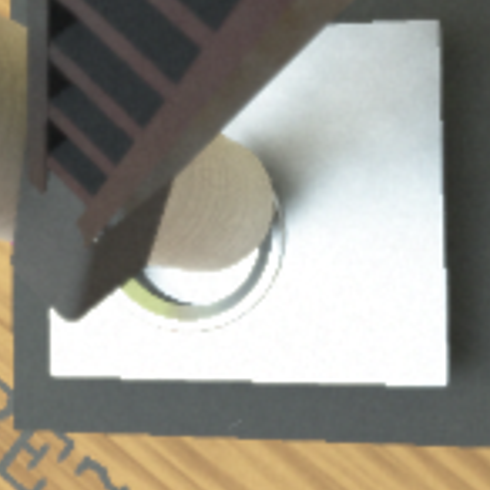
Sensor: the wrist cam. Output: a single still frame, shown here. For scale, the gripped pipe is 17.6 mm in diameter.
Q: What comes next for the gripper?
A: Tilt the gripped pipe's back end 4° to the right and 4° toward the bottom of the picture, pivoting on its tip. Shift the gripped pipe 3.7 mm to the left and 4.0 mm toward the bottom of the picture. Then slide it straight in.
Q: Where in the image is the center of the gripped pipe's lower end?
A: [203, 203]
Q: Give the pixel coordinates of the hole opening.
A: [185, 235]
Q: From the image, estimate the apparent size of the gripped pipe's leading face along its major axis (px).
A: 140 px
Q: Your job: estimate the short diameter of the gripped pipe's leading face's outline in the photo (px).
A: 137 px
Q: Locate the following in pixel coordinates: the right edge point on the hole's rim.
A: [256, 235]
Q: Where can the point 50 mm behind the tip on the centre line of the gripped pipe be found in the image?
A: [82, 161]
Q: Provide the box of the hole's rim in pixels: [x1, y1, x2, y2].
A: [116, 165, 256, 305]
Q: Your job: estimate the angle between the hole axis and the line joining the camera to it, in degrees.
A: 10°
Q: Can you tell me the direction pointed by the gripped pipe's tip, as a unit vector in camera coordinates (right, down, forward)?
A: [0.40, 0.11, 0.91]
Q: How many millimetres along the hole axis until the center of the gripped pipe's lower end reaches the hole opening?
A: Can't tell exactly when looking along the axis: about 0 to 12 mm. A look from the side would help.
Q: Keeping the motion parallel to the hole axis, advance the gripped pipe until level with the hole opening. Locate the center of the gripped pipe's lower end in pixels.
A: [213, 205]
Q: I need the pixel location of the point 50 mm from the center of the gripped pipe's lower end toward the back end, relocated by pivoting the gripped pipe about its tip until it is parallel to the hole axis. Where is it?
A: [113, 193]
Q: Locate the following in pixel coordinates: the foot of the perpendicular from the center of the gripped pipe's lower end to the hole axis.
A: [173, 235]
